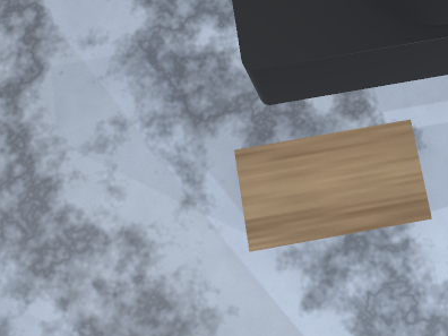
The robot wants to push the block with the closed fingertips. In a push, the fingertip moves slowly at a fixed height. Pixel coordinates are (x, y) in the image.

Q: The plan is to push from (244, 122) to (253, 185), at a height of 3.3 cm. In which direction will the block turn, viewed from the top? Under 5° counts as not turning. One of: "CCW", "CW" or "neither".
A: CCW
